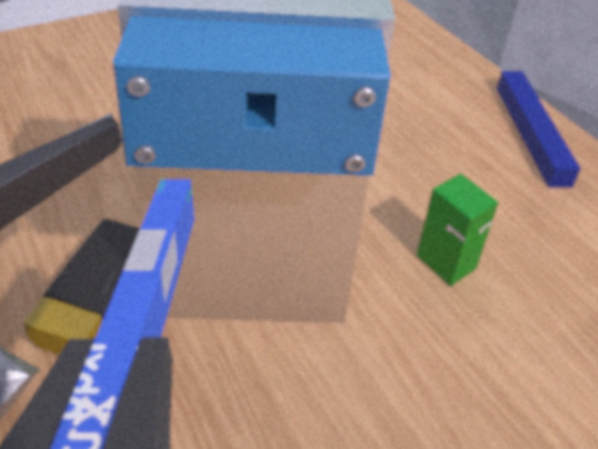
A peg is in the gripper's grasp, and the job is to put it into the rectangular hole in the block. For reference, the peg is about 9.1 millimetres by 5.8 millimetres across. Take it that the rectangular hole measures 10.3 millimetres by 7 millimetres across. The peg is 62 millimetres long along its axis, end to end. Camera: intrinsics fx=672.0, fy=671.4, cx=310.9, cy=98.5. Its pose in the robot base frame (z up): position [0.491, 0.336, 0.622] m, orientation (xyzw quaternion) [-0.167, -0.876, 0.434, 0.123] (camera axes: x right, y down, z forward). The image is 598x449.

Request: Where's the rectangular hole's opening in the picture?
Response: [260, 111]
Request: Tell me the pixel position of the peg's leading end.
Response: [177, 199]
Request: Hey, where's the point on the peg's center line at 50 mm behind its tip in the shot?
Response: [105, 411]
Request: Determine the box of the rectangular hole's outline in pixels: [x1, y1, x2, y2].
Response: [245, 92, 276, 129]
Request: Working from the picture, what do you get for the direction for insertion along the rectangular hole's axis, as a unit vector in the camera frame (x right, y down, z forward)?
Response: [-0.02, -0.59, 0.80]
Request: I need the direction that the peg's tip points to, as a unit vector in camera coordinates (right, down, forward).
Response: [0.00, -0.39, 0.92]
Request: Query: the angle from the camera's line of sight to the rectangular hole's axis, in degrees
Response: 38°
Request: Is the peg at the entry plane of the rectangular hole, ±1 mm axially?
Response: No
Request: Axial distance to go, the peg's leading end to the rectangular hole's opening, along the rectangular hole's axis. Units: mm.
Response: 31.2 mm
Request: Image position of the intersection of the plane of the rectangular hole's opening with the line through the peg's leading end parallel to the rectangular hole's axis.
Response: [196, 103]
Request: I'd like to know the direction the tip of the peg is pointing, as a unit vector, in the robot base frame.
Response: [-0.40, -0.89, -0.23]
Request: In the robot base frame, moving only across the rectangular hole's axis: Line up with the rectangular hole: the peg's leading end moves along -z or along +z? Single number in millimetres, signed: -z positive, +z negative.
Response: +1.5
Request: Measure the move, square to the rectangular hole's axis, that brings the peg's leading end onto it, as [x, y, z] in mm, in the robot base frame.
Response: [-13.6, 5.7, -1.5]
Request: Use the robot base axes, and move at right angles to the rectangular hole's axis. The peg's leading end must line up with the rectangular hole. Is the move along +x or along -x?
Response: -x
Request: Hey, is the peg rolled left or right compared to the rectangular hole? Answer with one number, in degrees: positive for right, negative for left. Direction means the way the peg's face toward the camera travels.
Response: -4
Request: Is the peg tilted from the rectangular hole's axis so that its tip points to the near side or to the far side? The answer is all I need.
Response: Far side
